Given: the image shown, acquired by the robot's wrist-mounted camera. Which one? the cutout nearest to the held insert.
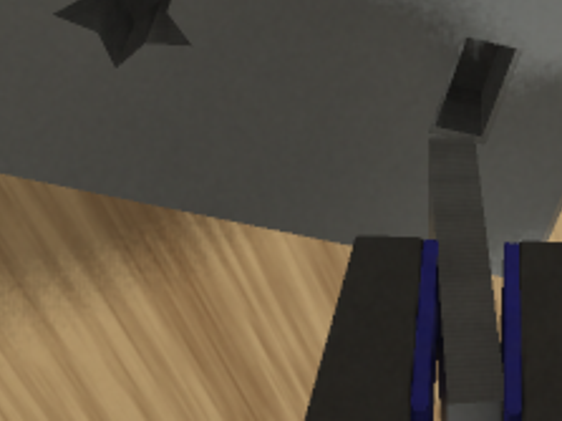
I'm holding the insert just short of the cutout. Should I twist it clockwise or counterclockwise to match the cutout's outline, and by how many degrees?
Clockwise, 15 degrees.
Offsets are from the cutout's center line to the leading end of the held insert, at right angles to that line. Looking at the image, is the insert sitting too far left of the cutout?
Yes
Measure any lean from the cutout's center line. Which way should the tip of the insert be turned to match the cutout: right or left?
Right
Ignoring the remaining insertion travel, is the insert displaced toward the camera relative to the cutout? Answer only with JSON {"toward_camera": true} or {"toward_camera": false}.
{"toward_camera": false}
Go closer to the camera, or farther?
Closer.
